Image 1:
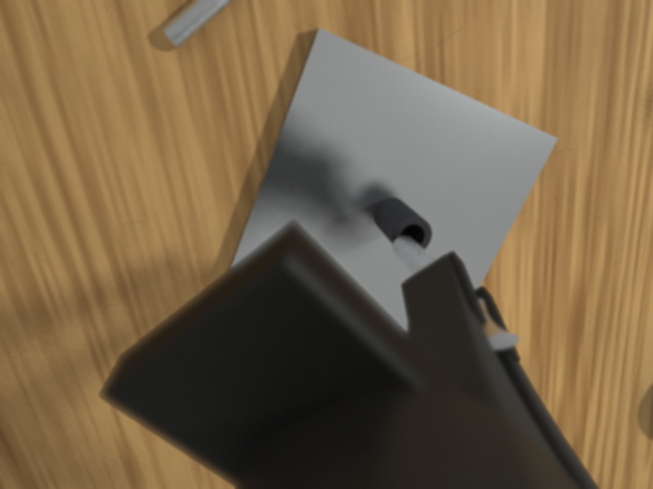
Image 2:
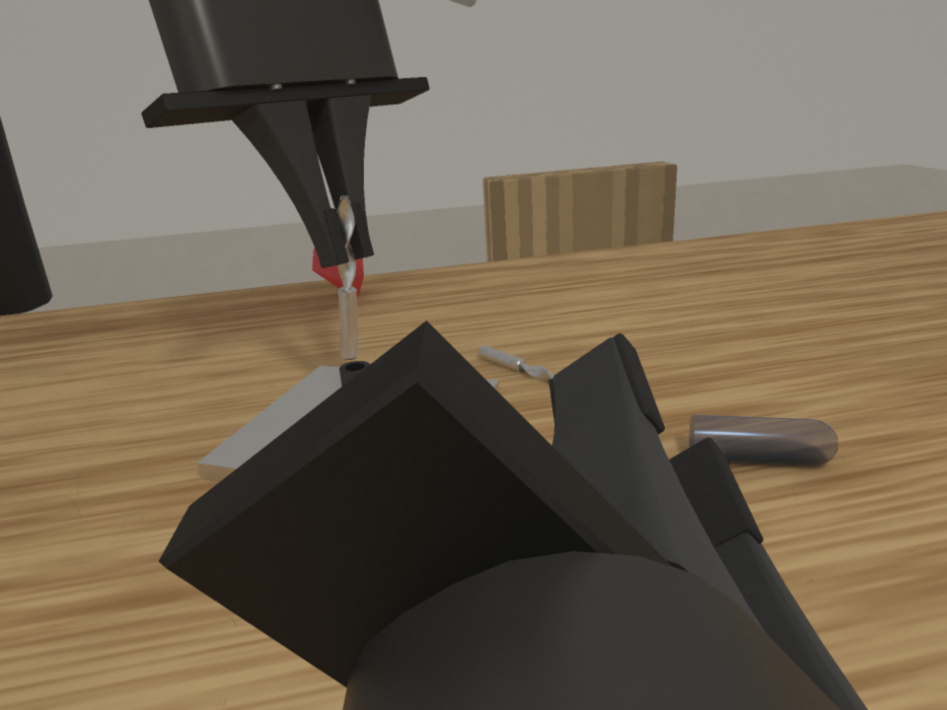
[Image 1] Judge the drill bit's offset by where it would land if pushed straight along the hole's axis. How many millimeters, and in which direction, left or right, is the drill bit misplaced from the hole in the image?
4.2 mm, left

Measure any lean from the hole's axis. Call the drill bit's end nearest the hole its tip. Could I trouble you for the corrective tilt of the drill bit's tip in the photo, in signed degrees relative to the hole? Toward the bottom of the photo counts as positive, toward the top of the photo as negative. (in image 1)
-5°

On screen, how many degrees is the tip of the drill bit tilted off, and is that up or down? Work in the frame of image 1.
5°, down

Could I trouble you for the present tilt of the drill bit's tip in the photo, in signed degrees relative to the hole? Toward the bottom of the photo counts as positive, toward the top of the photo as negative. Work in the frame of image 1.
+5°

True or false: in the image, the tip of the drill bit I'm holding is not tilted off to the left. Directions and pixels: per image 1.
True

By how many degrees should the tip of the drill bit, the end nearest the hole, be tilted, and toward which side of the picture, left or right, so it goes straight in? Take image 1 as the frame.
3° to the left

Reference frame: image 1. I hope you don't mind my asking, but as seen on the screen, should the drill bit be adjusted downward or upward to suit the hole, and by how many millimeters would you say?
Upward, 2.3 mm

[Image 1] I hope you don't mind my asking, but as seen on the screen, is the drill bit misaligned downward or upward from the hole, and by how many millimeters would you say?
Downward, 2.3 mm

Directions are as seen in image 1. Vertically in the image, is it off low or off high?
Low
